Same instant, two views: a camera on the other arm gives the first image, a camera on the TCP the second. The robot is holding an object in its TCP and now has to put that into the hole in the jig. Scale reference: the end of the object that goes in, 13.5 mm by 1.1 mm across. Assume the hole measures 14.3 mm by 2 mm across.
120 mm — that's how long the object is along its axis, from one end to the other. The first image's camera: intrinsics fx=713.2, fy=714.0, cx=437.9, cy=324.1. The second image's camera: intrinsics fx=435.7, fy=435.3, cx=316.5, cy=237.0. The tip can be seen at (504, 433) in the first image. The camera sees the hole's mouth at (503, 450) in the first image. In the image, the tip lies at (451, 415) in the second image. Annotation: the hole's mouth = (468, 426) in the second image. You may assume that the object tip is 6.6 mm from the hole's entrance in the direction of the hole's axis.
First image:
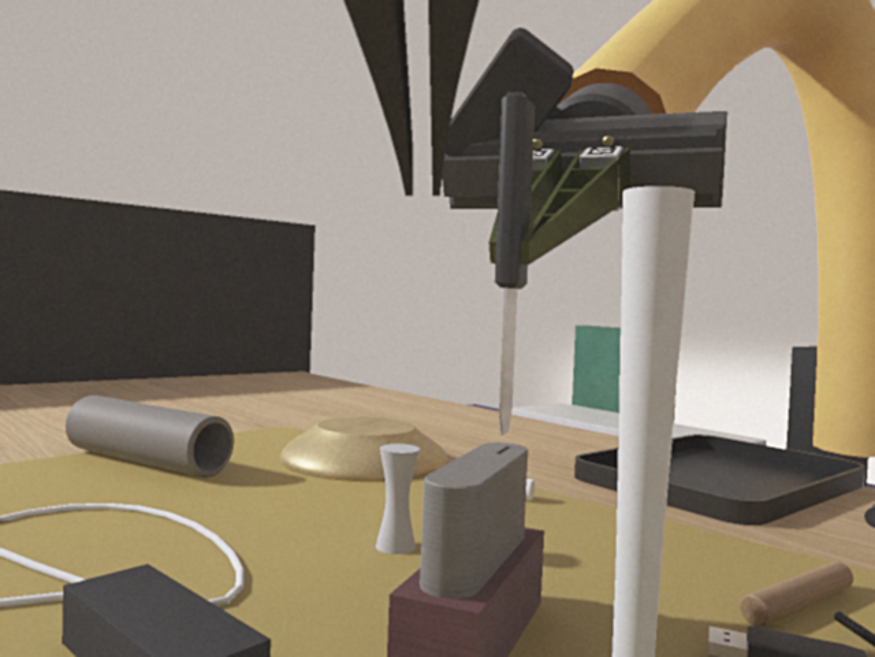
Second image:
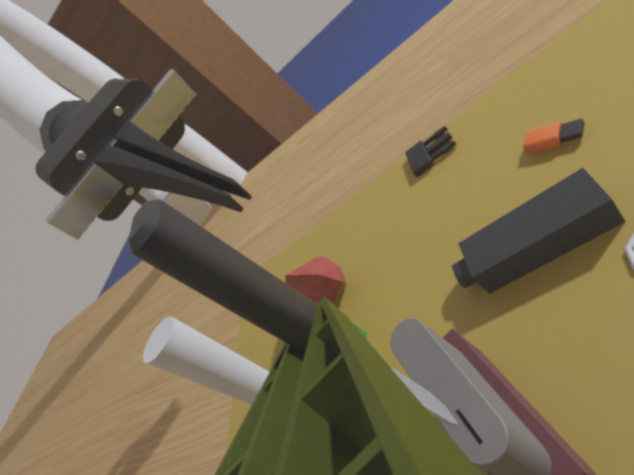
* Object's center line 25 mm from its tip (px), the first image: (507, 364)
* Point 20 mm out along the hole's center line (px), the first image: (505, 395)
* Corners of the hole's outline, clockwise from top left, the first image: (495, 453), (506, 446), (511, 446), (500, 454)
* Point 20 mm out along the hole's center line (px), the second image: (435, 406)
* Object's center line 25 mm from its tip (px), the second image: (408, 388)
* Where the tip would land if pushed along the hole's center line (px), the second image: (461, 422)
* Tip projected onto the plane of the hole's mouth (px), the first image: (504, 451)
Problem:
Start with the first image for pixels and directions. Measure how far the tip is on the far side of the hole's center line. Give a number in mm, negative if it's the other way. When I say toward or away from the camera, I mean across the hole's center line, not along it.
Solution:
-3
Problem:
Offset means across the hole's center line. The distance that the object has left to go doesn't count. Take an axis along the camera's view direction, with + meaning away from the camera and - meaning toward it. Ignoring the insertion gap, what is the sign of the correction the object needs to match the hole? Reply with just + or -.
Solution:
+
